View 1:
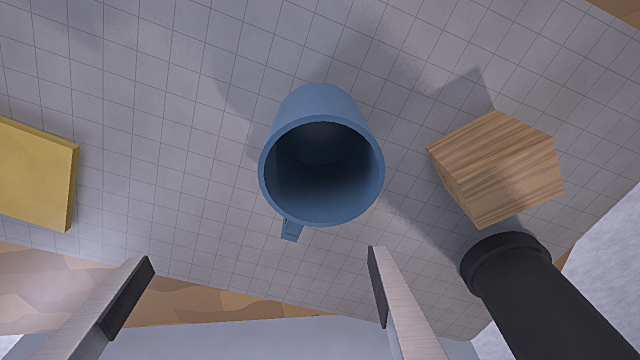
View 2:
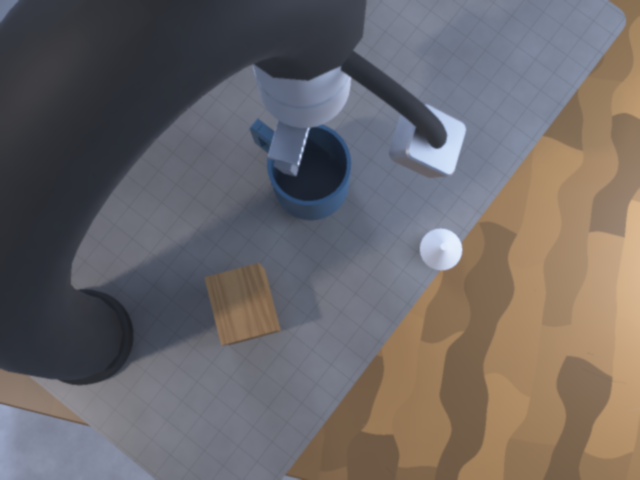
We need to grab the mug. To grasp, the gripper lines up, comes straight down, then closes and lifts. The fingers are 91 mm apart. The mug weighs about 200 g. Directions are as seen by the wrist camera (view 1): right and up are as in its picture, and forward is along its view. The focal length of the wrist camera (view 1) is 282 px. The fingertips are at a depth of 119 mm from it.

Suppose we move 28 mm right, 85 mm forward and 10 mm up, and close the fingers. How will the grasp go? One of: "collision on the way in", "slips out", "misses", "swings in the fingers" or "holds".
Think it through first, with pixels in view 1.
Open fingertips: (260, 215) and (386, 209)
Their height above the table: 64 mm
Way in: clear.
The fingers overlap it by 23 mm from their tips.
Width at the pads: 25 mm
Once gripped, the pads press on it head-on.
Weight: about 200 g
Center of mass: (316, 151), 37 mm horizontally from the middle of where it's gripped
The pads can hold that.
Answer: holds

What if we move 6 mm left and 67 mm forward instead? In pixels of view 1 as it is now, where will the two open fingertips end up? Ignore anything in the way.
(203, 233) and (341, 227)

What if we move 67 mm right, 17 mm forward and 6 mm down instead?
(311, 265) and (500, 256)

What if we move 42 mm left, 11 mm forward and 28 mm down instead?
(74, 317) and (271, 308)
